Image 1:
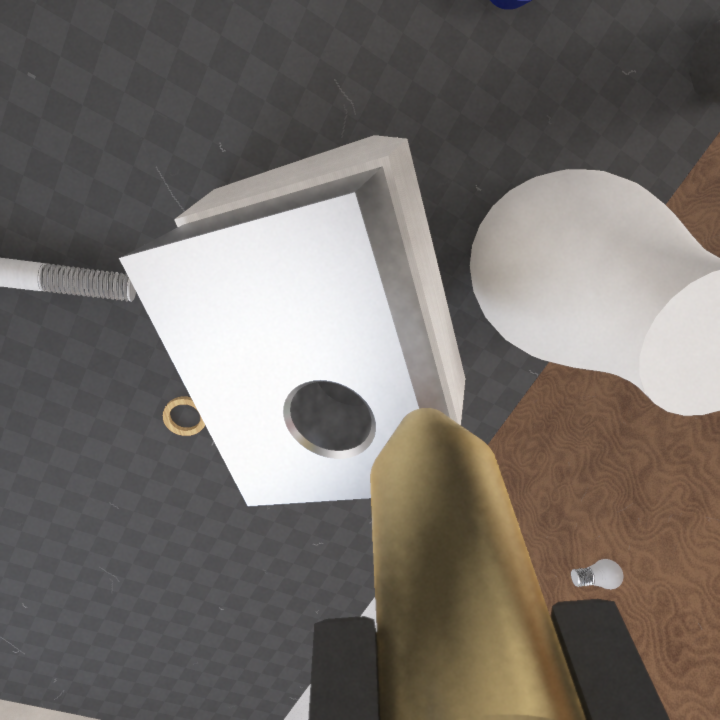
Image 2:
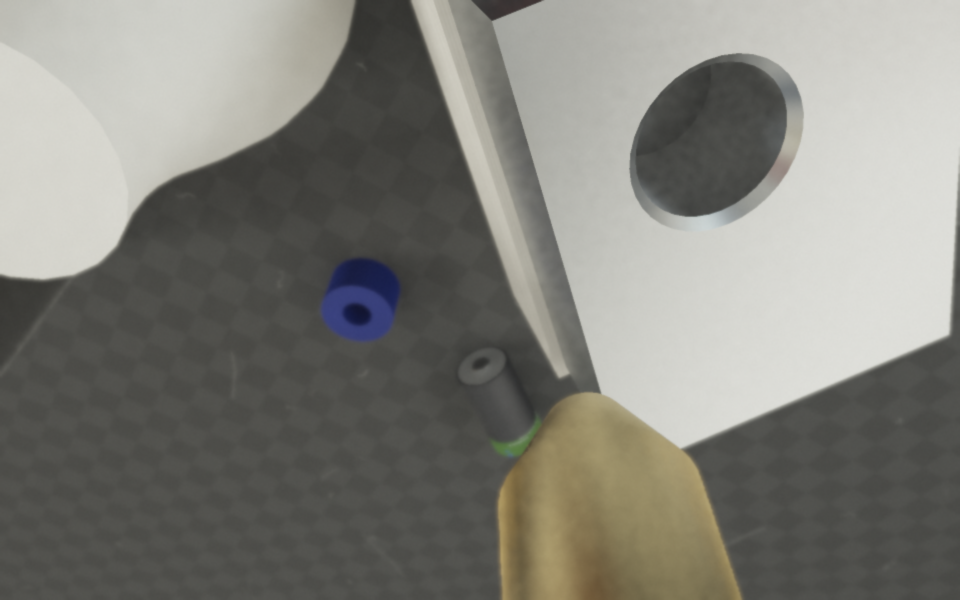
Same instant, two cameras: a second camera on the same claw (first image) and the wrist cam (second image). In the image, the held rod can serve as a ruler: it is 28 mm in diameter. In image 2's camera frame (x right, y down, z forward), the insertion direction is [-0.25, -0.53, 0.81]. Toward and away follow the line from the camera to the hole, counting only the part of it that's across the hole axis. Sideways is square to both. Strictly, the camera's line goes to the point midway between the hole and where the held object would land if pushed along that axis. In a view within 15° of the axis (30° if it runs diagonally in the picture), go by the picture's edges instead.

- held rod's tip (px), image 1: (424, 427)
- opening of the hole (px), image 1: (328, 421)
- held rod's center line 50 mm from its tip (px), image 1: (461, 622)
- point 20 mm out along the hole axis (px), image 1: (310, 459)
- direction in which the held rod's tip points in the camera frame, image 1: [-0.01, -0.53, 0.85]
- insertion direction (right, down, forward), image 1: [0.22, -0.49, 0.84]
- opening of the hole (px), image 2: (717, 147)
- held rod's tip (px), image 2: (585, 424)
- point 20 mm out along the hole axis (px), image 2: (779, 197)
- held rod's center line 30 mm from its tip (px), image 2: (615, 584)
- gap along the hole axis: 32.8 mm
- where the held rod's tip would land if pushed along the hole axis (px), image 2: (522, 308)
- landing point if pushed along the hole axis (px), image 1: (437, 362)
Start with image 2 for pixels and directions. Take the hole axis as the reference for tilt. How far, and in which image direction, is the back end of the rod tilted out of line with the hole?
10° to the left
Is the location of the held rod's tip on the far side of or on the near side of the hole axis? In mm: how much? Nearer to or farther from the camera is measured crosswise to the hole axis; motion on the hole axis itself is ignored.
far side, 0.4 mm
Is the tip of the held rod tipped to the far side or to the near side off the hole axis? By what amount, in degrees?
far side, 10°
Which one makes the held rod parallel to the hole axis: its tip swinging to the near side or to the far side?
near side
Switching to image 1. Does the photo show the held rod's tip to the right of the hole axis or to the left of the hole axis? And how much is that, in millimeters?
right, 26.5 mm
